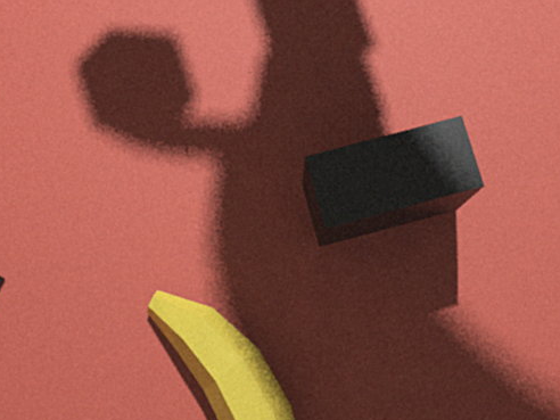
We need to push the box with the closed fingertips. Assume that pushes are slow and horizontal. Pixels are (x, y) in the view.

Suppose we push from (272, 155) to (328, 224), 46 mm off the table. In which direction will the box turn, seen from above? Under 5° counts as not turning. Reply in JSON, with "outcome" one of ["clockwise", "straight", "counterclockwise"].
{"outcome": "counterclockwise"}
